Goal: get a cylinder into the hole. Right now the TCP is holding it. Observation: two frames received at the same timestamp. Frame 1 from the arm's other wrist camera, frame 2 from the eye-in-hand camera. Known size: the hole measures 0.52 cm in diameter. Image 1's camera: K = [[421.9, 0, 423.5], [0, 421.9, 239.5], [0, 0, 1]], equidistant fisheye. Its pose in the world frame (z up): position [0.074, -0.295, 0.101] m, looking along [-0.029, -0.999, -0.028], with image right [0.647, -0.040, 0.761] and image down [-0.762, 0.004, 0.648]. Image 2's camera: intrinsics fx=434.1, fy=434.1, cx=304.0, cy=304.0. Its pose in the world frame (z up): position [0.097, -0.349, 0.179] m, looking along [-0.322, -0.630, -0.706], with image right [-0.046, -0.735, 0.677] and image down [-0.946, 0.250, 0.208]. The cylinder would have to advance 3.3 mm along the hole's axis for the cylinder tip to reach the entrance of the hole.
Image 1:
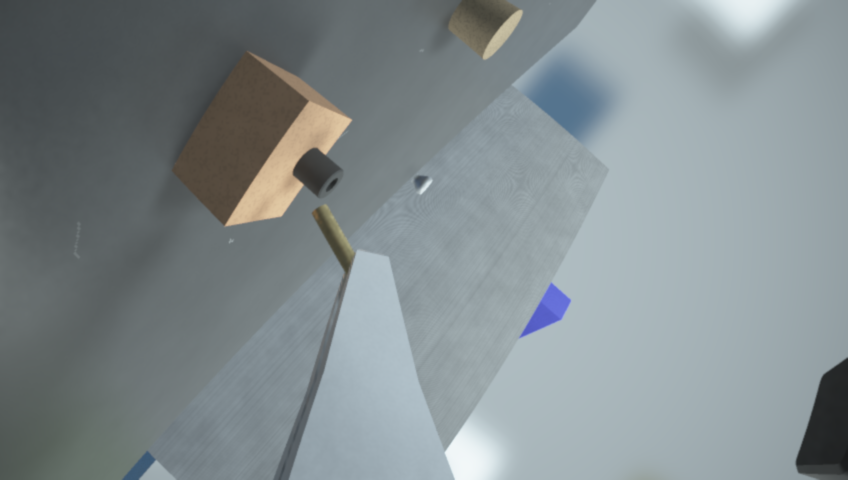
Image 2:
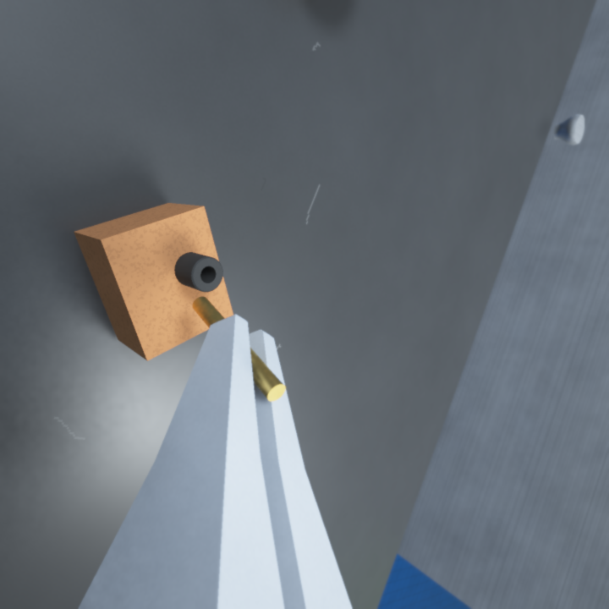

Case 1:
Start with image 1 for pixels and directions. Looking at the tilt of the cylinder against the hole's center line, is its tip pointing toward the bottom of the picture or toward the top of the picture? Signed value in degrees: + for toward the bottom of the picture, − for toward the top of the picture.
-18
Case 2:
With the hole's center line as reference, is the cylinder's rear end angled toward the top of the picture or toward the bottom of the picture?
down
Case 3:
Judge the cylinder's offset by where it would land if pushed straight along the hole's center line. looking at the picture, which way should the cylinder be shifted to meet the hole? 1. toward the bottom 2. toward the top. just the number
2
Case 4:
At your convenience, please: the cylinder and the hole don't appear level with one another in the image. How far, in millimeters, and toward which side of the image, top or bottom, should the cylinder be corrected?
Toward the top, 7.4 mm
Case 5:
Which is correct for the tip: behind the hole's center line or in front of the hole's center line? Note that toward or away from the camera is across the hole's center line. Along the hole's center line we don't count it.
in front
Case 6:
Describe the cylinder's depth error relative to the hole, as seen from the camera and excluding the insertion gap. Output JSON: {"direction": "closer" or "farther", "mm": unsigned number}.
{"direction": "closer", "mm": 4.7}
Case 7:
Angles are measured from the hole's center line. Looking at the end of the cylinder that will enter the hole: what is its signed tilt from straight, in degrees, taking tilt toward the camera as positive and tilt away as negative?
-4°
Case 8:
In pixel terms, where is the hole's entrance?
(332, 184)
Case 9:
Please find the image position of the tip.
(319, 209)
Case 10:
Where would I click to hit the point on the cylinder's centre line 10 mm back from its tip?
(337, 240)
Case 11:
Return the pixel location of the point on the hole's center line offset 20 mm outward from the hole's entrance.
(384, 230)
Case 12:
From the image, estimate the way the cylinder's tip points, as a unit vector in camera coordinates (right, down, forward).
[-0.52, -0.84, 0.11]
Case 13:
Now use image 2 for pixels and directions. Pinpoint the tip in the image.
(200, 303)
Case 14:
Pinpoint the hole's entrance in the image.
(208, 274)
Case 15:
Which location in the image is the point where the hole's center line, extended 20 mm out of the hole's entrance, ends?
(248, 286)
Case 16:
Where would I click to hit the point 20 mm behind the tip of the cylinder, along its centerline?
(234, 343)
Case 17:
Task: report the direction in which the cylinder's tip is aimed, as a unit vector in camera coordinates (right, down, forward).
[-0.58, -0.51, 0.63]
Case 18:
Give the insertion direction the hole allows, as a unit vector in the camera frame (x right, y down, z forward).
[-0.68, -0.21, 0.71]
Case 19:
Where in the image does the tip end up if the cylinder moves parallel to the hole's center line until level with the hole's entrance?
(194, 301)
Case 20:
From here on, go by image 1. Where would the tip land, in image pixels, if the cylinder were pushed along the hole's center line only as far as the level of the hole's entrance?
(310, 202)
